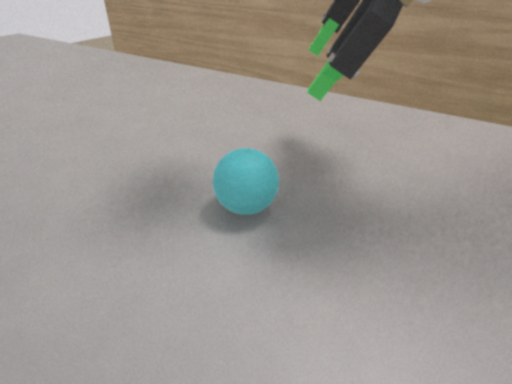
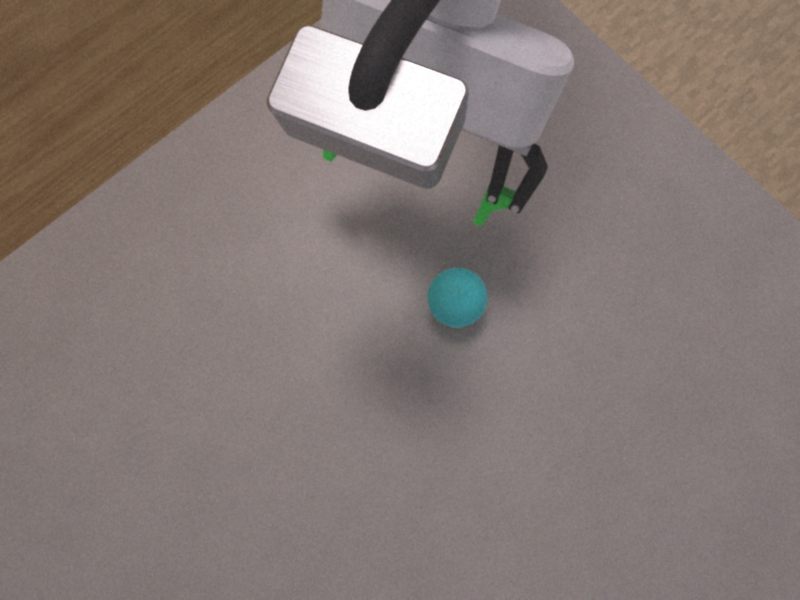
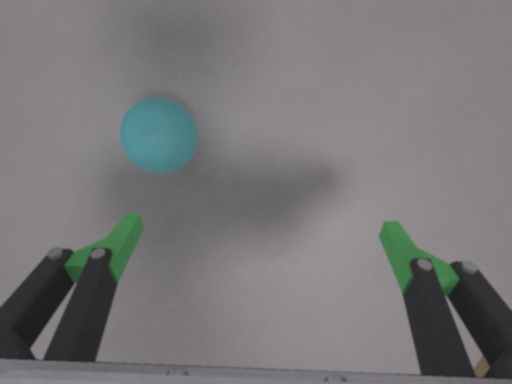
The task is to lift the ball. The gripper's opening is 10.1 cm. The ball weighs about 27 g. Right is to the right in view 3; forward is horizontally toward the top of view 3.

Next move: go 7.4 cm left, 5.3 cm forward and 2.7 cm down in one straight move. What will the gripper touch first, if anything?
Nothing
